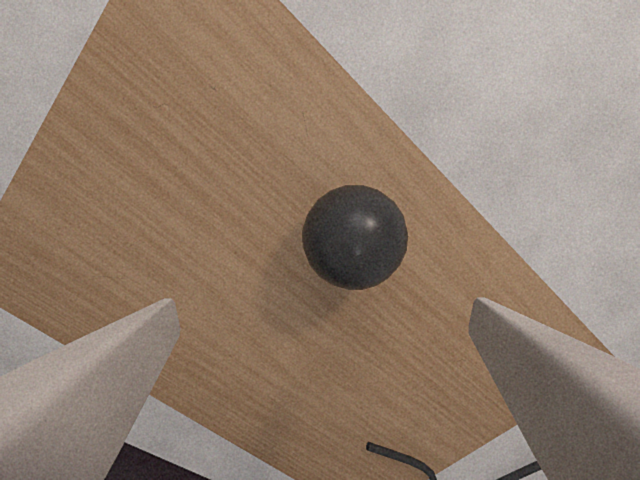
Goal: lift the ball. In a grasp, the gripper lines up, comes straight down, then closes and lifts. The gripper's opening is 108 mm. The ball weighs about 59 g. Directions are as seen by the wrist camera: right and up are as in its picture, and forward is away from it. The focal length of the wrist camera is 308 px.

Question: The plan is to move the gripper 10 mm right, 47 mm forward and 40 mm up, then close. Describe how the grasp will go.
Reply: It's held firmly, and lifts cleanly.
